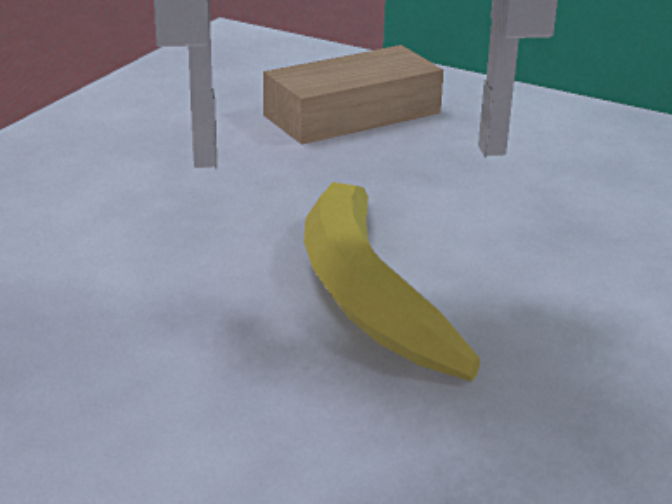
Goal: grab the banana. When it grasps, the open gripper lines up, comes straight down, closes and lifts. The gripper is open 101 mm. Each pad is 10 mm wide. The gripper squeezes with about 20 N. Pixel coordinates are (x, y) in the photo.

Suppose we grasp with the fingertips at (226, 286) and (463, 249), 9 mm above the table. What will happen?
It's held firmly, and lifts cleanly.
